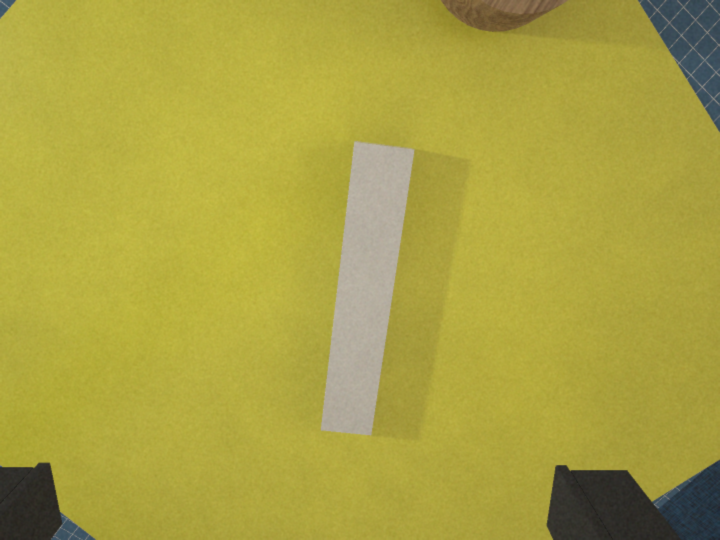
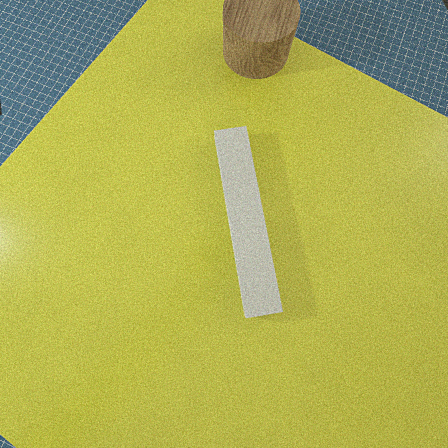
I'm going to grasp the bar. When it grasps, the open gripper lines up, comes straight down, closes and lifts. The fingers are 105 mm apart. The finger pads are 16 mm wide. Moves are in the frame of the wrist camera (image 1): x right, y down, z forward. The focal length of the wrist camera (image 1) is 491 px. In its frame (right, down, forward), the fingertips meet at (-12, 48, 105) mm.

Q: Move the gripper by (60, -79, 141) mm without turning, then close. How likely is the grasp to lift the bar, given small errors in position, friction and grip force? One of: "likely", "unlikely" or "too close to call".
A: unlikely

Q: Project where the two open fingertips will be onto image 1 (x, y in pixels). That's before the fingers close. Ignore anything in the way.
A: (350, 207) and (560, 209)

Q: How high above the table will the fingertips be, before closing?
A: 7 mm
